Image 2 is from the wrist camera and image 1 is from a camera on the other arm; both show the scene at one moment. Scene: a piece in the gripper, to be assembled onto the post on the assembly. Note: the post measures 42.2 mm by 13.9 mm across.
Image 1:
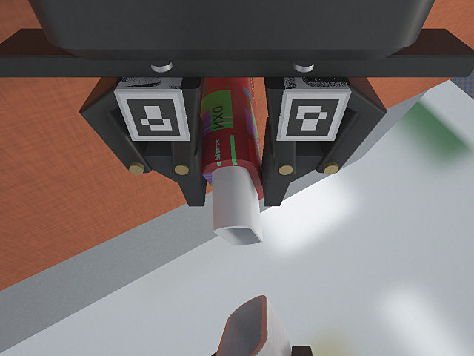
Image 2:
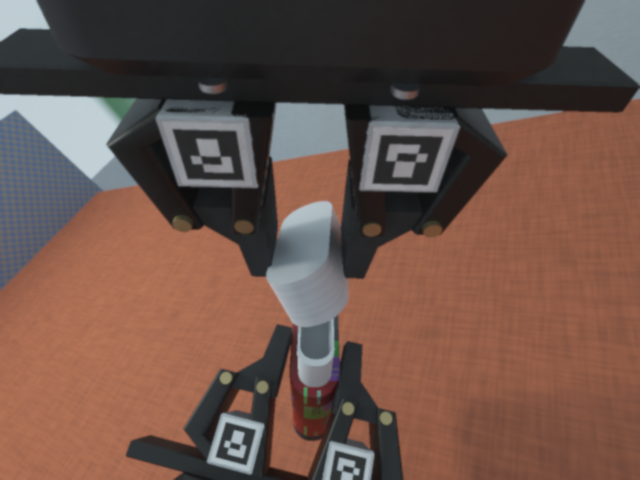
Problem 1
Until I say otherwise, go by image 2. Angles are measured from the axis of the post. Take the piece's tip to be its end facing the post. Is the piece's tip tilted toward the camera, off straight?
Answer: Yes.

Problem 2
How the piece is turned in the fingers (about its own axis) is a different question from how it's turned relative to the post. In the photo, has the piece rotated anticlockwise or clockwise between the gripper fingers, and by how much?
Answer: It has rotated 4° clockwise between the fingers.

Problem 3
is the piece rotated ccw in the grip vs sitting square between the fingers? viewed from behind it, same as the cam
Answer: no

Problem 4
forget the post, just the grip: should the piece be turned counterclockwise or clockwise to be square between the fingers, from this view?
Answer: counterclockwise

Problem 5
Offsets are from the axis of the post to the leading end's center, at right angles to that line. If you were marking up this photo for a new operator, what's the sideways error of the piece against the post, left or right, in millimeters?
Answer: Right, 1.3 mm

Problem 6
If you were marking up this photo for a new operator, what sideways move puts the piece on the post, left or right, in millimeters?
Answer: Left, 1.3 mm

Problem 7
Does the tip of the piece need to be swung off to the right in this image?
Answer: No.

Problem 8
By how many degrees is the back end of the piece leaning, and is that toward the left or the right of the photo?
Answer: 25°, toward the left.

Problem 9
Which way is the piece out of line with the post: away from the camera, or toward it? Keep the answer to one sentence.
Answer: It is out of line toward the camera.

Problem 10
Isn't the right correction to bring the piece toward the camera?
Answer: No
